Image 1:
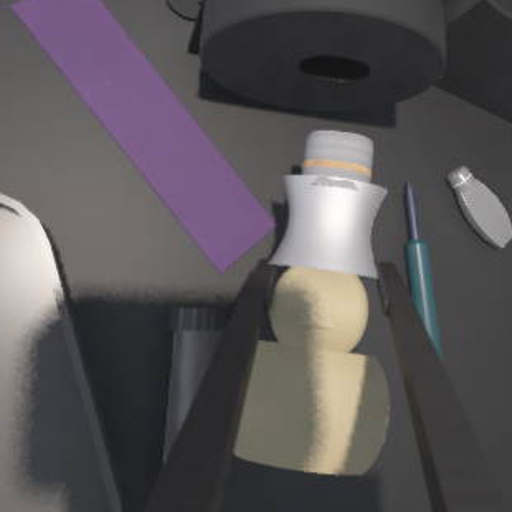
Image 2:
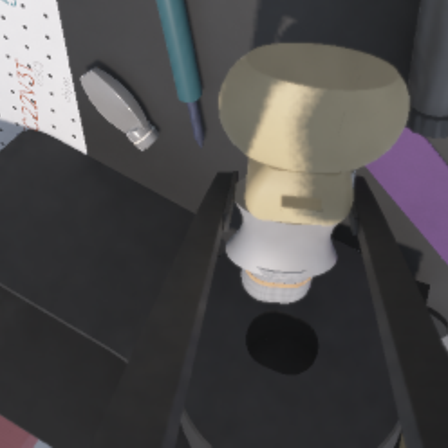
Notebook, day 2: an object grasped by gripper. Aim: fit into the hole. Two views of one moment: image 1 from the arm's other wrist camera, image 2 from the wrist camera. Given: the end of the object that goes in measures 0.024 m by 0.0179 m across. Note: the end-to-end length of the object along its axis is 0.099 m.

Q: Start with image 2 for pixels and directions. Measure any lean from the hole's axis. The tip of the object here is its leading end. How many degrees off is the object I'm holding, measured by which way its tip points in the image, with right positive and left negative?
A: -6°
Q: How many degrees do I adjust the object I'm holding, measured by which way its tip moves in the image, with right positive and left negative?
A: 6°
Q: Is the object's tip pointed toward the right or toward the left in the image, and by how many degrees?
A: Toward the left, 6°
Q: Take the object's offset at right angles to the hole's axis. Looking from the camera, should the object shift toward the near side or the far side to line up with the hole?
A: Near side
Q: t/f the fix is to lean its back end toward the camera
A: false
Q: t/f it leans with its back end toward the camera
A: true
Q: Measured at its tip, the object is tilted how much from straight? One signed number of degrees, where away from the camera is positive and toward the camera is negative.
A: +3°
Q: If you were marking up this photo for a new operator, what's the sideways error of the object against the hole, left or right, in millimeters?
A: Left, 3.0 mm
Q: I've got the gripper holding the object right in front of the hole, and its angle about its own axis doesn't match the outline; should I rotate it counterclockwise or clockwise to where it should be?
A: Rotate it 20° clockwise.
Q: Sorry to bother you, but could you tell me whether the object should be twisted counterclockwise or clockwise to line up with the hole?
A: Clockwise
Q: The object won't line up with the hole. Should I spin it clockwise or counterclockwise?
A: Spin it 20° clockwise.
